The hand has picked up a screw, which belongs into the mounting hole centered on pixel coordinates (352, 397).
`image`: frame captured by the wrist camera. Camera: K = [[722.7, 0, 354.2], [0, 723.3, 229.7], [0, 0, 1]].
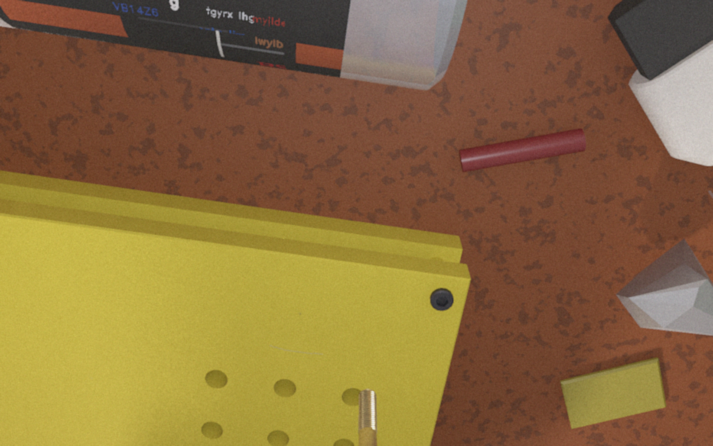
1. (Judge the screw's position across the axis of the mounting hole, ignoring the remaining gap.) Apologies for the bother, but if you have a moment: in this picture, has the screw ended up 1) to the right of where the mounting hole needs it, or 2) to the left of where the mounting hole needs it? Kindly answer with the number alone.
1
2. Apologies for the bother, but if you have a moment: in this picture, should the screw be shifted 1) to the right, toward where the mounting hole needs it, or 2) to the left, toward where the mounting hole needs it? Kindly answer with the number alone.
2
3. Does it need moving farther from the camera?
Yes.
